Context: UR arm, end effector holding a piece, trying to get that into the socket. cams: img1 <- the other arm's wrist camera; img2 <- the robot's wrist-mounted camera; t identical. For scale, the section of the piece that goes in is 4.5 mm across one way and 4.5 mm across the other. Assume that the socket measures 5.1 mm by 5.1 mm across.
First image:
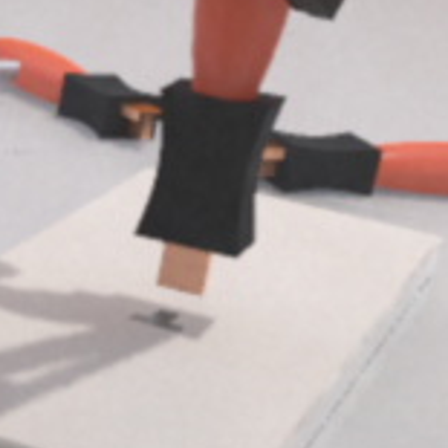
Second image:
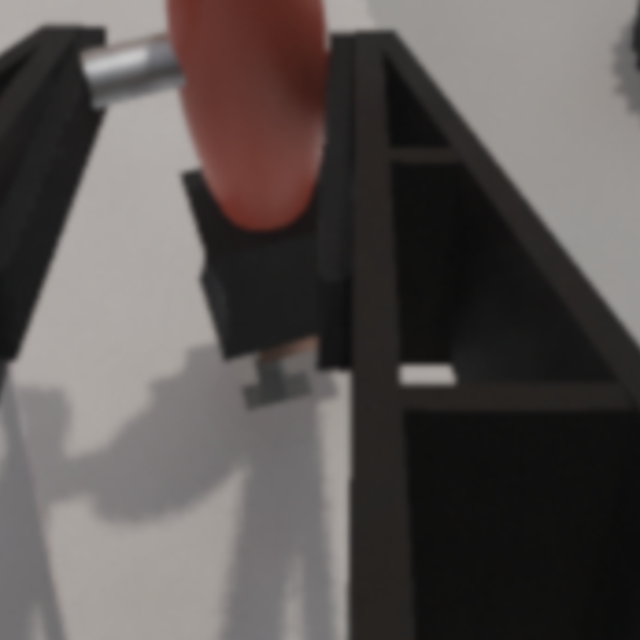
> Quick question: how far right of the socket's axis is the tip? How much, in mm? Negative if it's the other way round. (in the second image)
0.9
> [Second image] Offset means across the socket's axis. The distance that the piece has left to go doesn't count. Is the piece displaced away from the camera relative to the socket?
Yes
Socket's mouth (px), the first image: (161, 318)
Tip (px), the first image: (185, 285)
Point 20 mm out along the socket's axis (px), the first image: (204, 115)
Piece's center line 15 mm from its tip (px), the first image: (216, 132)
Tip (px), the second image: (280, 332)
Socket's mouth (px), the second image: (271, 373)
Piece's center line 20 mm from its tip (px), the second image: (264, 185)
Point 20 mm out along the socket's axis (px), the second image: (258, 234)
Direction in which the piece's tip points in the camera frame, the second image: [0.04, 0.66, 0.75]
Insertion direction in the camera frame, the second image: [0.03, 0.66, 0.75]
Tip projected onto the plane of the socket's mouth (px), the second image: (282, 353)
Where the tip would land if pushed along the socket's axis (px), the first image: (178, 317)
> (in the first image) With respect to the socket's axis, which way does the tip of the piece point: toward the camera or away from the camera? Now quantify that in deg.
0 degrees
